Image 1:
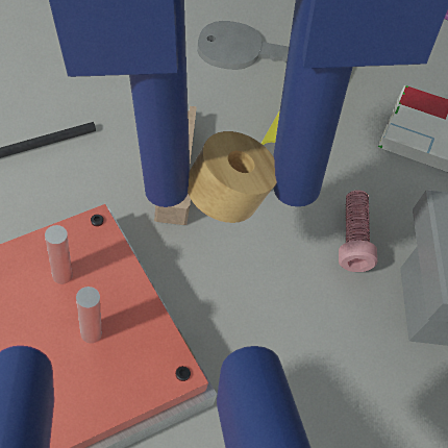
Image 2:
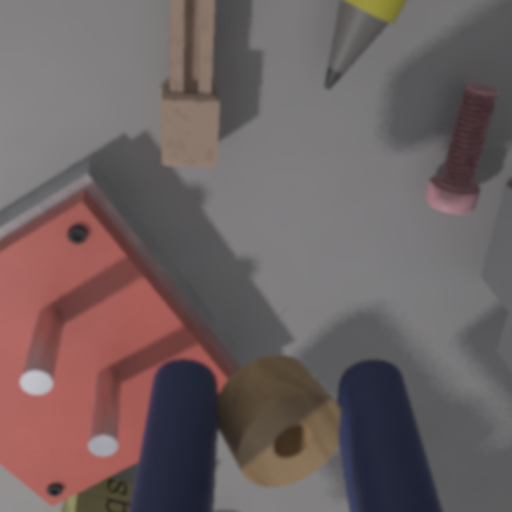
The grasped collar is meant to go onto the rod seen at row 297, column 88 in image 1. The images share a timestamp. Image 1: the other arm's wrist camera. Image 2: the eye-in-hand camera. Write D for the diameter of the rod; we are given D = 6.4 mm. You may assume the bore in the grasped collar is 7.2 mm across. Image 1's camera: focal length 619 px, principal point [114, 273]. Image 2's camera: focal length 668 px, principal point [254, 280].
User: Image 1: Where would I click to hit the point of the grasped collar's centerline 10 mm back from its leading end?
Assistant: [237, 167]
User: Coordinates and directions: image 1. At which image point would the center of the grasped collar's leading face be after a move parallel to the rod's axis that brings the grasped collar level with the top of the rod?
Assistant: [213, 228]
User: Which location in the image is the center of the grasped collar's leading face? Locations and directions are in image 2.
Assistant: [264, 399]
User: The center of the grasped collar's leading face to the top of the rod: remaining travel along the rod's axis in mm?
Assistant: 17 mm
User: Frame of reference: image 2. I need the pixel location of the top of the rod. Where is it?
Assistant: [103, 446]
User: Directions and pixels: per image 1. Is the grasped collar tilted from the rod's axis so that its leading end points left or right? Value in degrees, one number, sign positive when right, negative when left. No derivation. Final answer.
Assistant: -15.1
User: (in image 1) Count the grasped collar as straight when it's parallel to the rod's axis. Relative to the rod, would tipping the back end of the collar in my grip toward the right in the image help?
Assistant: No
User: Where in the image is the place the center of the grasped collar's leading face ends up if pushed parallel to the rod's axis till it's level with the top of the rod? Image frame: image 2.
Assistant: [252, 344]
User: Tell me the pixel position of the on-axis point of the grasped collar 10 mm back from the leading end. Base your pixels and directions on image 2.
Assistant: [287, 433]
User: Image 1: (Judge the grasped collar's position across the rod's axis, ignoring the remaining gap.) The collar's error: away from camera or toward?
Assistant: Away from the camera.
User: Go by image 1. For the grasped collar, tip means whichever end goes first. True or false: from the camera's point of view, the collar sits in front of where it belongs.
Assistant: False
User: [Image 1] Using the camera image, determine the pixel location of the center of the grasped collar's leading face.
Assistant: [221, 192]
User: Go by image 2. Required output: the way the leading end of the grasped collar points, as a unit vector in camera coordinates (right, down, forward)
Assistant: [-0.38, -0.45, 0.81]
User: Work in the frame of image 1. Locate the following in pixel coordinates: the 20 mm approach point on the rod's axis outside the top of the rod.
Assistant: [84, 258]
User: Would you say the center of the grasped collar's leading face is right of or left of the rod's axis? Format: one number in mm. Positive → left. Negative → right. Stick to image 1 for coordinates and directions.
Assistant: -33
